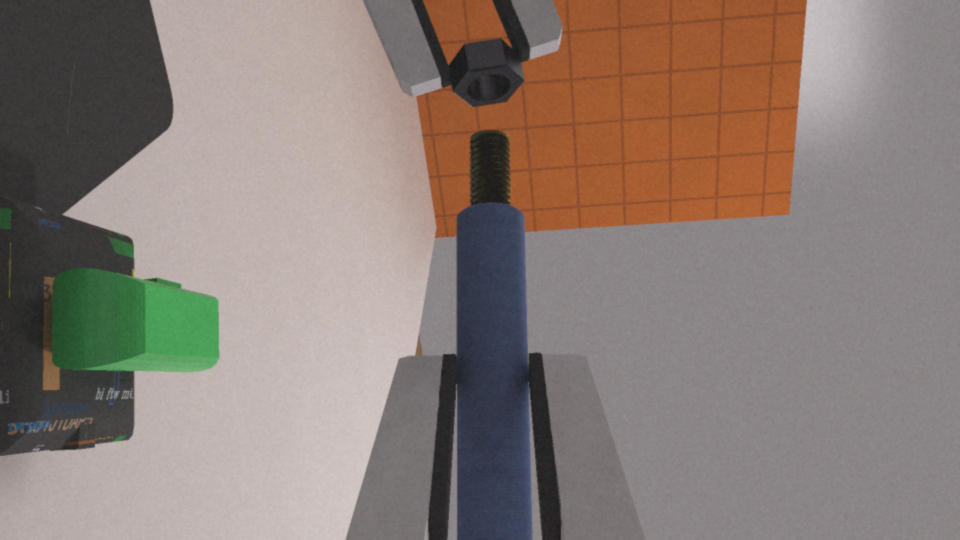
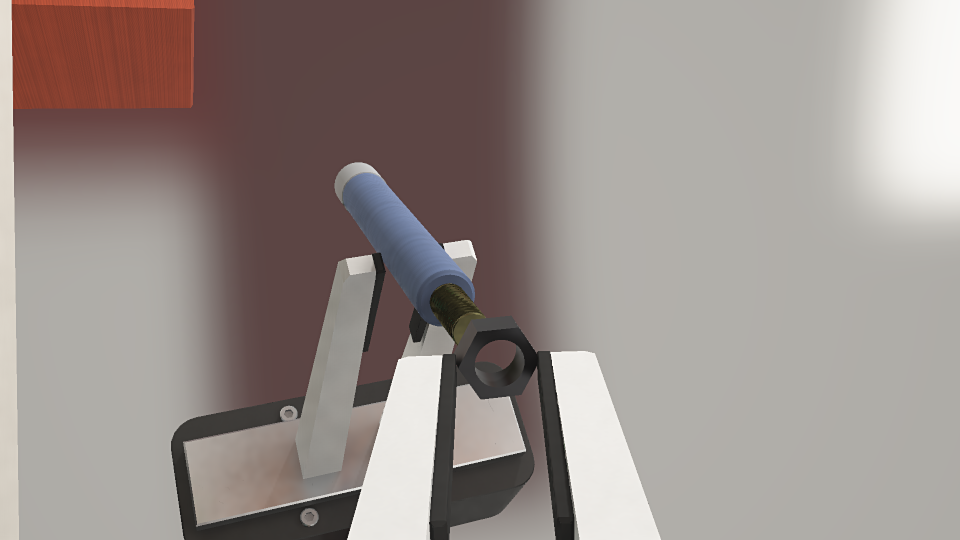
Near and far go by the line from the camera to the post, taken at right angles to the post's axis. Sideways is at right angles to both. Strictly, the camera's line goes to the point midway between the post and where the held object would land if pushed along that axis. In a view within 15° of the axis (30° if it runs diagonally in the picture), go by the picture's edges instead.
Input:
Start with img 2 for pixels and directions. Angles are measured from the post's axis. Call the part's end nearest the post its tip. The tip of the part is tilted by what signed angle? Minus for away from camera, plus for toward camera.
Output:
-9.6°
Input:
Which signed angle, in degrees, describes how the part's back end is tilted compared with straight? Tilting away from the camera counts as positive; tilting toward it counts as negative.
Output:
-9.6°
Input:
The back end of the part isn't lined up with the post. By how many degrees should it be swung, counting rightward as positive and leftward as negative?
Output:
+4.1°
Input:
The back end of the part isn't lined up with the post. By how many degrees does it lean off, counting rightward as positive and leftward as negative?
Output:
-4.1°
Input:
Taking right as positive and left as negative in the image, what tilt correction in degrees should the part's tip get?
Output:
-4.1°
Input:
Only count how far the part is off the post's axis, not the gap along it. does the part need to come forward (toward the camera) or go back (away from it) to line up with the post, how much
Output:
back, 1.1 mm
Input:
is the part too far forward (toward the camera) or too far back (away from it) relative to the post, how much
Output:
too far forward, 1.1 mm
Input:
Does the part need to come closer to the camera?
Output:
No.
